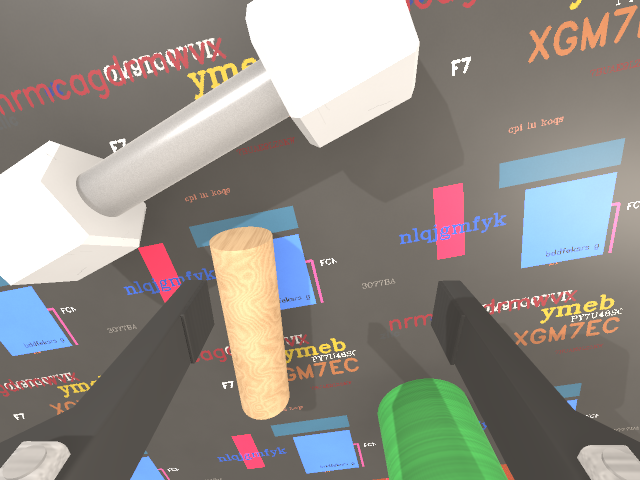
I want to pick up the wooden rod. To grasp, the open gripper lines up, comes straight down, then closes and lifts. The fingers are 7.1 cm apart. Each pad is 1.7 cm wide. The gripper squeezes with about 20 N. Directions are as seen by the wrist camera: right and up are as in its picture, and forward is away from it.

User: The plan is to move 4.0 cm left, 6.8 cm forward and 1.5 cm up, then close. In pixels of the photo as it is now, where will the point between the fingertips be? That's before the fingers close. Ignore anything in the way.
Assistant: (246, 249)

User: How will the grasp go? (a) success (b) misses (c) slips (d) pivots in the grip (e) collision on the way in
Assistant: a

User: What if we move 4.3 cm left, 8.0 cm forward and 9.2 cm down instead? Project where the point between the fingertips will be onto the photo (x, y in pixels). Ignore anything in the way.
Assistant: (246, 432)

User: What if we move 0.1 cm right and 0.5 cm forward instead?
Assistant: (324, 300)
